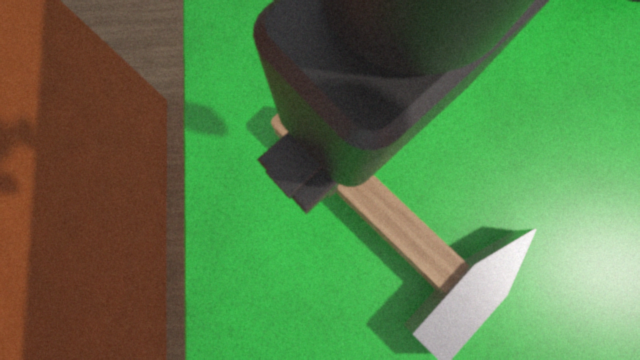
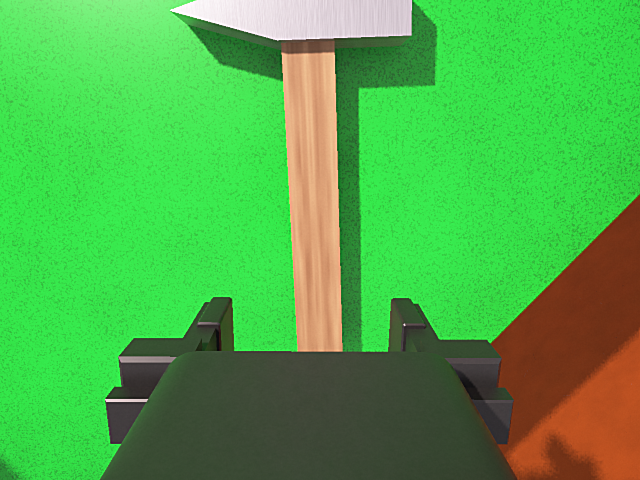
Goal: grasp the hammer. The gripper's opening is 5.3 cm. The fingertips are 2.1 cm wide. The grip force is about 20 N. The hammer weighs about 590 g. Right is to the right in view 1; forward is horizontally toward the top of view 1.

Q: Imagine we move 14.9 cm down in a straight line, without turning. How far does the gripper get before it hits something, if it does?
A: About 11.2 cm
